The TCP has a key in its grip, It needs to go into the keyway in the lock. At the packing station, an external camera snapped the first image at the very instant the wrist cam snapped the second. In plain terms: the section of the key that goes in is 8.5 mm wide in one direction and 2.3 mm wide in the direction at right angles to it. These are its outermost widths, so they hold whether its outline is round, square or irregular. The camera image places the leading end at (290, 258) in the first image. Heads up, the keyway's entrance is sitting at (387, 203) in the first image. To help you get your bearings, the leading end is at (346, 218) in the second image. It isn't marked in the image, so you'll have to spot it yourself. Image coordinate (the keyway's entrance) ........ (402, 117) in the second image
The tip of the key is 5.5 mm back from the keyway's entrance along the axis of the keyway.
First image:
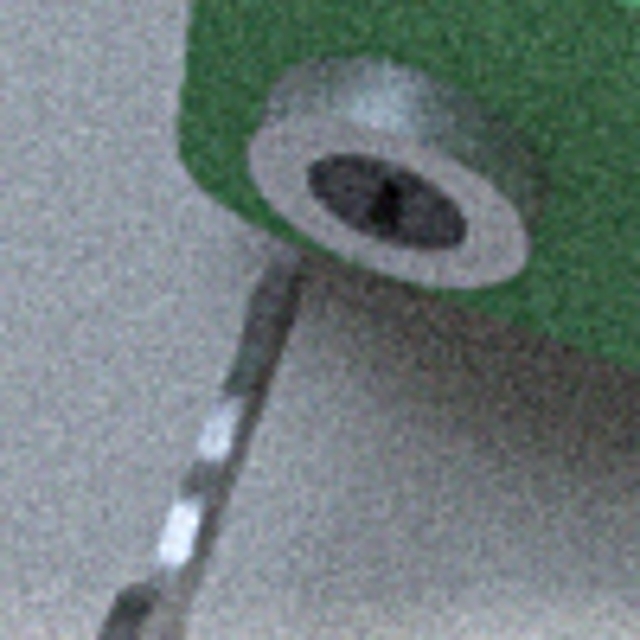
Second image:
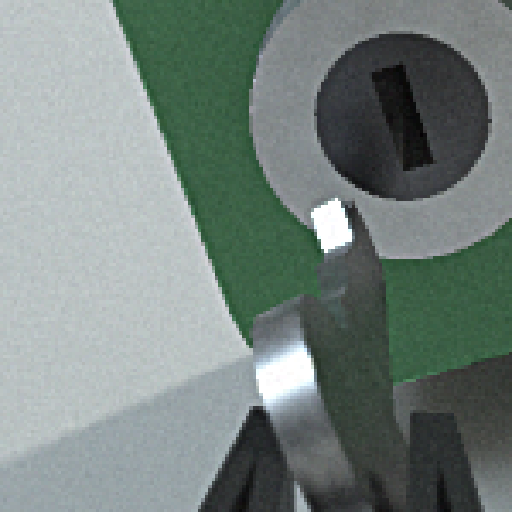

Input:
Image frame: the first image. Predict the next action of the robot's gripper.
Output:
Tilt the key's back end 2.8° left, pivoting on its leading end. Turn it 9.1° clockwise, as seen from its back end. Shift the key 5.7 mm right and 5.7 mm towards the camera. Then slide it straight in.
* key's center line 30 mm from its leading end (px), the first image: (178, 567)
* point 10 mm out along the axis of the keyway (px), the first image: (345, 302)
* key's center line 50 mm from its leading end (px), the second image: (357, 501)
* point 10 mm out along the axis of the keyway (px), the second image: (401, 159)
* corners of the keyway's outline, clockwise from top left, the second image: (370, 72), (403, 62), (435, 162), (402, 171)
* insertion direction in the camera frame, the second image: [-0.03, -0.48, 0.88]
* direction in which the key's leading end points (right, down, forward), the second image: [-0.08, -0.46, 0.88]
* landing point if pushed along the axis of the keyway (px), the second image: (348, 194)
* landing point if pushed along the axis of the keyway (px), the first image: (312, 204)
